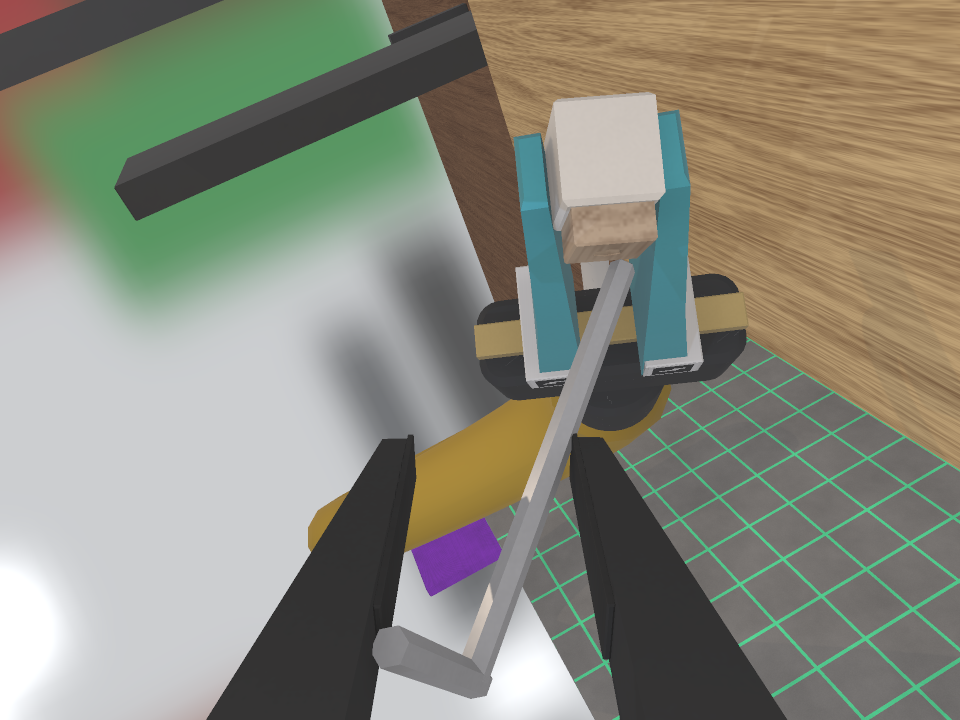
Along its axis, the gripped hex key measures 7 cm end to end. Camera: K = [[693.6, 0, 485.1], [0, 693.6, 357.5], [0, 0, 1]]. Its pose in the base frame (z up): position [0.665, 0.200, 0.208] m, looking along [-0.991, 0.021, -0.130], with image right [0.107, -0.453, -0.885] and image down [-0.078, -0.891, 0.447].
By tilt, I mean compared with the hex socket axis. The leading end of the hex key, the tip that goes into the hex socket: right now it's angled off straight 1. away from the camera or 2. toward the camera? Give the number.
1

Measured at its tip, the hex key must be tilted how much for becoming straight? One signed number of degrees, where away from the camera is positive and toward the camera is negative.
-26°

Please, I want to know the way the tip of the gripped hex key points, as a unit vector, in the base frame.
[-0.28, 0.59, -0.76]

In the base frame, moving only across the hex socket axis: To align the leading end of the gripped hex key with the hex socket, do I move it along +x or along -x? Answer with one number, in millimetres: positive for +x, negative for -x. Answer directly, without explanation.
-1.7

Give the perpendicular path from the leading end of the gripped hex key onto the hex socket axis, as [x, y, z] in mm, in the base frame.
[-1.7, 0.7, 1.6]

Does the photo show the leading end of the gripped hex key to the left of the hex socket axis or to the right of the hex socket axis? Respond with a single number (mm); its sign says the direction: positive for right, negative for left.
2.2

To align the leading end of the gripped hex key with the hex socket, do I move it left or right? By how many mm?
Left, 2.2 mm

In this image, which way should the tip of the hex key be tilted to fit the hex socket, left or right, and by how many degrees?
Left, 21 degrees

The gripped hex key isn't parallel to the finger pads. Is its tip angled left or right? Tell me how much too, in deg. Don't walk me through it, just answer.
Right, 22°

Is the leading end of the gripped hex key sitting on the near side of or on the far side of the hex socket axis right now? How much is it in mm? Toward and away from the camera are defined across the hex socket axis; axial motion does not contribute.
Near side, 1.1 mm

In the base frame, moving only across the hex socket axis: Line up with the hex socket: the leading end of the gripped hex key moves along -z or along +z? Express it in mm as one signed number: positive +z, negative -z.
1.6
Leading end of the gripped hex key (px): (623, 266)
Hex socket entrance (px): (608, 252)
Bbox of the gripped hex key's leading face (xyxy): [611, 258, 635, 273]
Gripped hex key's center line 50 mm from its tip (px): (518, 551)
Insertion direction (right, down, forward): [-0.08, -0.99, 0.07]
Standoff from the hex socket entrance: 2.7 mm
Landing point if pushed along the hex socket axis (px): (621, 249)
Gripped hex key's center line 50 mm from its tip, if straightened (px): (652, 570)
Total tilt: 33°
